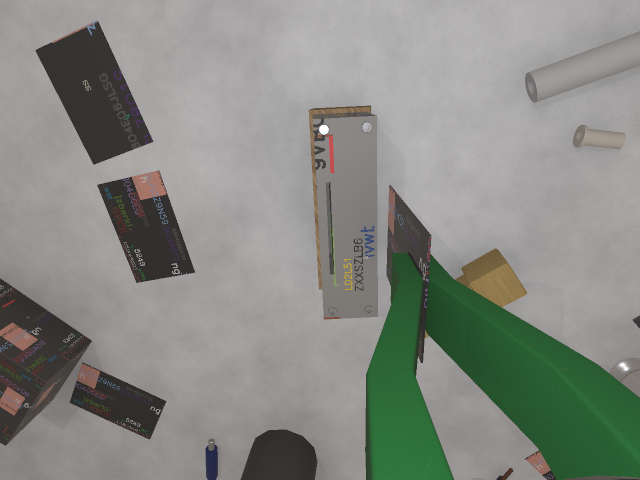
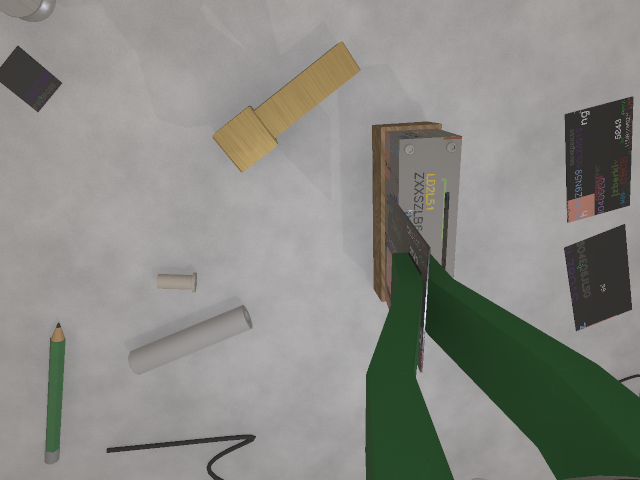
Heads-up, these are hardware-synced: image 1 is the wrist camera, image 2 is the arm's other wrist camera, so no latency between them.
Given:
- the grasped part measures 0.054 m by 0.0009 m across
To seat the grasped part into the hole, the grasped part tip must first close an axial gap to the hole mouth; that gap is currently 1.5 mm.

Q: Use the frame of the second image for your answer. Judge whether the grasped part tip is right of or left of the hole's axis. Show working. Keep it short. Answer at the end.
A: Tip at [388, 239], hole at [444, 239]
Gap along the axis ≈ 1.5 mm
Pushed straight in, it lands at [387, 238]
Its miss has a component of 57.2 px left
Scale that way ≈ 1.72 px/mm
Offset = 57.2 / 1.72 = 33.3 mm
Final answer: Left

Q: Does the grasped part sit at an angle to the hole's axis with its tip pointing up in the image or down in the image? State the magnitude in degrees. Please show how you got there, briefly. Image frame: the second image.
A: Tip at [388, 239]
50 mm back along its center line: [406, 275]
If it were straight, that would be at [406, 275]
The difference has a component of 0.0 px up in the image
At about 1.98 px/mm, that's 0.0 / 1.98 = 0.0 mm
Its rear end leans asin(0.0 / 50) = 0° that way
Final answer: 0°

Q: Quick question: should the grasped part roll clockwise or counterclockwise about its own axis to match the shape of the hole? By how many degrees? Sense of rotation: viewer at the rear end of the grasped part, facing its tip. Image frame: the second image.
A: Counterclockwise, 1°

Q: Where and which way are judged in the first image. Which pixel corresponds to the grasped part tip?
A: [388, 231]

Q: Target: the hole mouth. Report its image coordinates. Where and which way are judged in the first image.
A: [330, 230]

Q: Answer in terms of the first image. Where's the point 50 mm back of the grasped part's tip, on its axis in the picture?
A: [406, 265]

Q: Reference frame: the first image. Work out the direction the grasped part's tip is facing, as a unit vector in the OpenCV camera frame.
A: [-0.01, -0.33, 0.94]

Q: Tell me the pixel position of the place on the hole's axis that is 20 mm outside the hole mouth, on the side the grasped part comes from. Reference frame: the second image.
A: [455, 251]

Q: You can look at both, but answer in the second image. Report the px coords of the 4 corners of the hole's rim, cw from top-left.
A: [445, 192], [449, 192], [444, 282], [440, 282]

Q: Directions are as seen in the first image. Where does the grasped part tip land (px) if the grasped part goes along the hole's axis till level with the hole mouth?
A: [388, 230]

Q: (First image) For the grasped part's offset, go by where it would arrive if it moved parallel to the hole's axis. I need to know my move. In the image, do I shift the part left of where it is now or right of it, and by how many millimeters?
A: Left of it, 31.4 mm

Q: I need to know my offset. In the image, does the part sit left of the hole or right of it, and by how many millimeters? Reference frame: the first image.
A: Right of it, 31.4 mm
